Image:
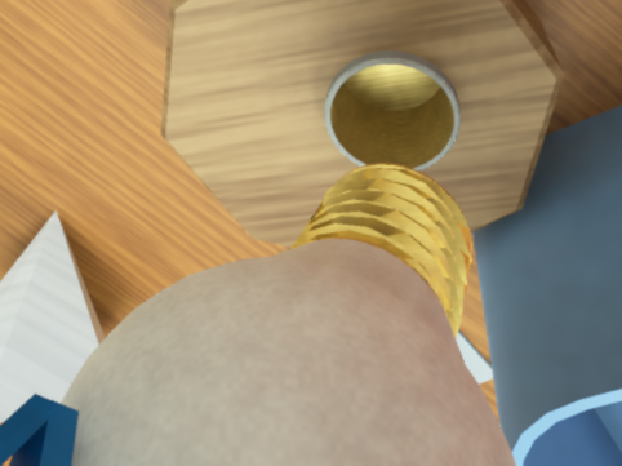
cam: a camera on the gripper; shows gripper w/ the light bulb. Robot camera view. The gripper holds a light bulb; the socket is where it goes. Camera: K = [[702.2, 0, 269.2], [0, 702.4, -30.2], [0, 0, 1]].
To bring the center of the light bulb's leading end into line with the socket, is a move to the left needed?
yes
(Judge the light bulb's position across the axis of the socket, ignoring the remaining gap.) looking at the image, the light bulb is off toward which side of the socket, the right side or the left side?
the right side
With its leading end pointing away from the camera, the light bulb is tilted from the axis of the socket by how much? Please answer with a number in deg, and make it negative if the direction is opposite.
11
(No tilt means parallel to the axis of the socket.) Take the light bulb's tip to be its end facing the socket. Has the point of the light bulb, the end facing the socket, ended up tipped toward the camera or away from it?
Away from it
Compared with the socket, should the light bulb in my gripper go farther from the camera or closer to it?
It should go farther from the camera.
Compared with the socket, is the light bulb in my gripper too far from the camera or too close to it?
It's too close to the camera.
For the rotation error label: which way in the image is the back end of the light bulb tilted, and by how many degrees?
Left, 12°
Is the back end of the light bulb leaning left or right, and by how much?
Left, 12°
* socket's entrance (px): (391, 118)
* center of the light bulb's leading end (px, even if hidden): (394, 232)
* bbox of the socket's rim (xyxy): [330, 64, 454, 170]
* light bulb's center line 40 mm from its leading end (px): (322, 406)
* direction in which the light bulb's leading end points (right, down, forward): [0.37, -0.16, 0.92]
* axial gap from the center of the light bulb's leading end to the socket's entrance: 41.7 mm
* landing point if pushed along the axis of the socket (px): (395, 102)
